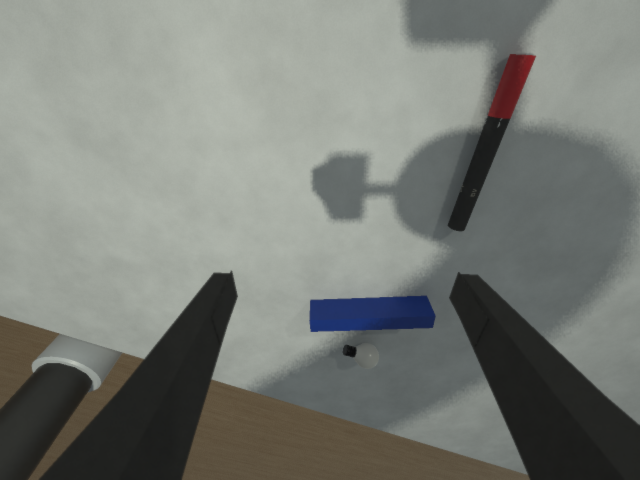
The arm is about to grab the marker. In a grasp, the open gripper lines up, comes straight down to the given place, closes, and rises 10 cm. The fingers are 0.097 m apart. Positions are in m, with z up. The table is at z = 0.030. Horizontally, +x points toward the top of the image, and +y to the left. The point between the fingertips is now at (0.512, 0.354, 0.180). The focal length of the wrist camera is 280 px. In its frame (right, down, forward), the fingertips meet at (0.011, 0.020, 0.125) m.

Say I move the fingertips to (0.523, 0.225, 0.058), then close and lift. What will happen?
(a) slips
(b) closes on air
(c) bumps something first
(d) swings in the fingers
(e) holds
b

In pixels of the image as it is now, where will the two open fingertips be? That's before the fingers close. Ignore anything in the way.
(437, 167) and (561, 168)
